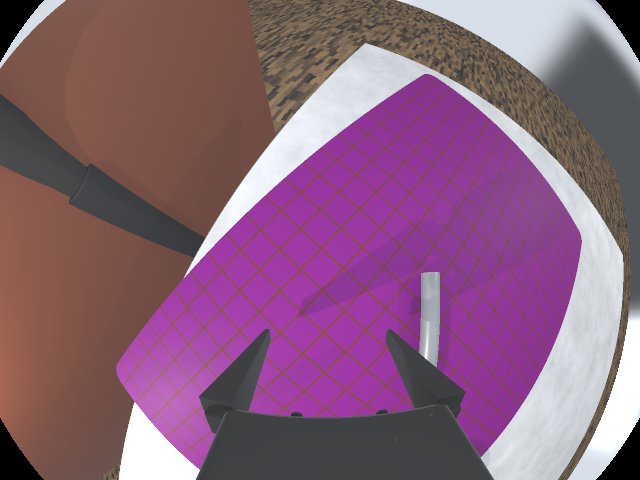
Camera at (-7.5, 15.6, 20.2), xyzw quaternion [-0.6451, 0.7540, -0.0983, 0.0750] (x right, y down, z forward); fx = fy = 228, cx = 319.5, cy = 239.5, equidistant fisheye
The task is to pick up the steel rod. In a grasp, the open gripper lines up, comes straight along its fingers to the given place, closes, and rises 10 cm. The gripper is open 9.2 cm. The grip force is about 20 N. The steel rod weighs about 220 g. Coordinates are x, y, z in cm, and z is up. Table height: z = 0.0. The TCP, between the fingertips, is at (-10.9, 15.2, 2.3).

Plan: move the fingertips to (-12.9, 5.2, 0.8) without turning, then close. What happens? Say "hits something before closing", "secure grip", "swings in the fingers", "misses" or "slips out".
secure grip
